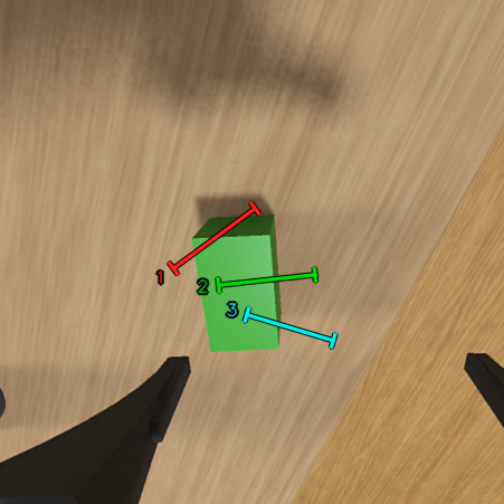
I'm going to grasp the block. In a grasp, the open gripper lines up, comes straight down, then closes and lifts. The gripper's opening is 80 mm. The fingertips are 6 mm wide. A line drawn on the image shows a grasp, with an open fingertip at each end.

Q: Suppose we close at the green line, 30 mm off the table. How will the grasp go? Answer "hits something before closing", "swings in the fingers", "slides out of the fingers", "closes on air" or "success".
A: hits something before closing
